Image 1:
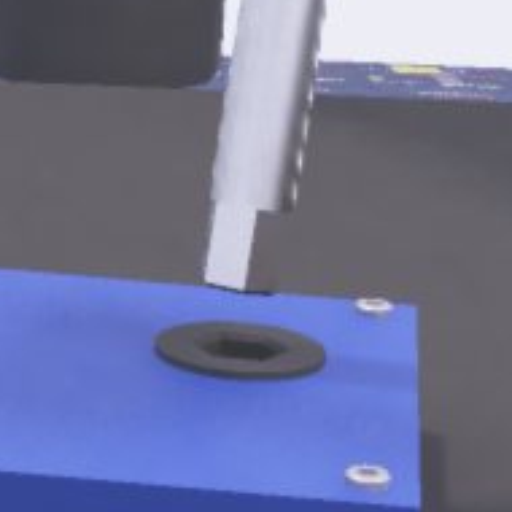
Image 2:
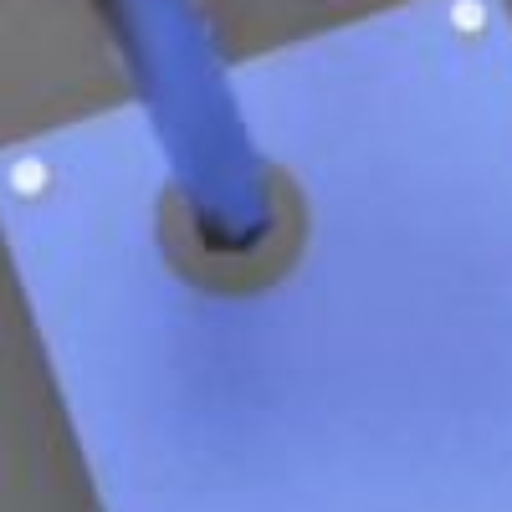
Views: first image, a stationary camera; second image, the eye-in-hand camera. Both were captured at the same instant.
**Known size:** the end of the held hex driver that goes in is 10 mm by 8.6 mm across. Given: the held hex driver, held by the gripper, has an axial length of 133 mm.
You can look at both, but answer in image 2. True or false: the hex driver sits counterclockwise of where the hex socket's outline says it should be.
False.
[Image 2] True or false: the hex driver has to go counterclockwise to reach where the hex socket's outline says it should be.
True.
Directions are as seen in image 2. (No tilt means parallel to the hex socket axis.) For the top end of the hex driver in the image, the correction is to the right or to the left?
right
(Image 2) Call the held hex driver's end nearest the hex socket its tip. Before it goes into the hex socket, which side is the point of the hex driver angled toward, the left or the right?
It's angled toward the right.
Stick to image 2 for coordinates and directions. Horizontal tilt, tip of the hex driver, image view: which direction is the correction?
Left
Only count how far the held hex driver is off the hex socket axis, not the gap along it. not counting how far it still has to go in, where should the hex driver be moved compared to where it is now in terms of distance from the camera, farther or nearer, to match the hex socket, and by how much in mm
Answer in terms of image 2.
farther, 0.9 mm
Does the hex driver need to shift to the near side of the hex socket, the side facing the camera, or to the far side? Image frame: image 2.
far
